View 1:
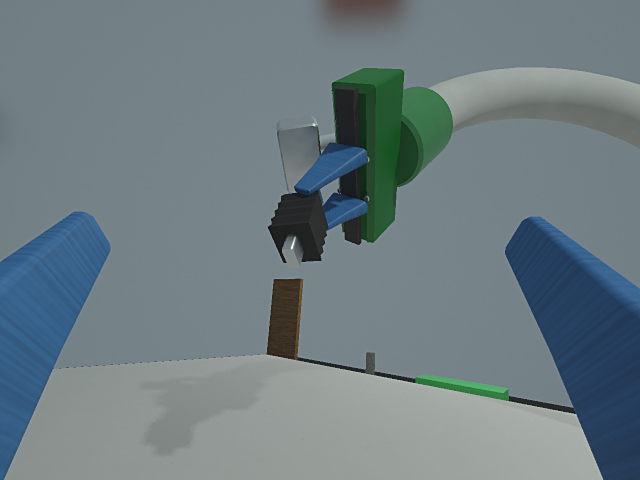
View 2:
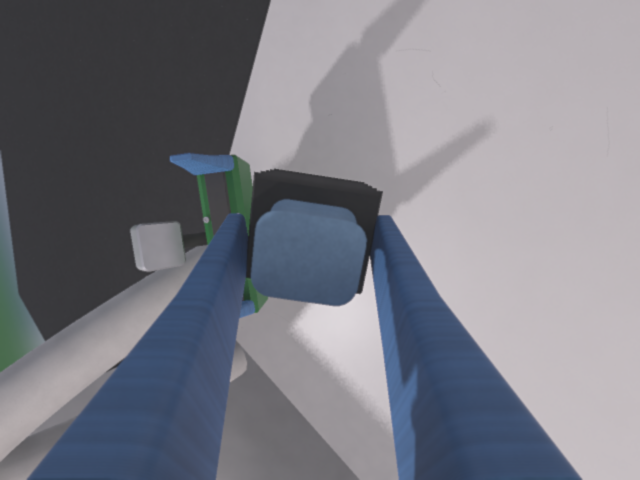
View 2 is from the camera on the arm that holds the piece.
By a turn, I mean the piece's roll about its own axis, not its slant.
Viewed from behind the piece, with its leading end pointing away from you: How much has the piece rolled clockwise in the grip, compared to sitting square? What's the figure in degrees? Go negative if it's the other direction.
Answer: 8
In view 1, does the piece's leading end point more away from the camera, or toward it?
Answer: toward
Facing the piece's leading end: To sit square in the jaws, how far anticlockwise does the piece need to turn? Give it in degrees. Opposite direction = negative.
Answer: -8
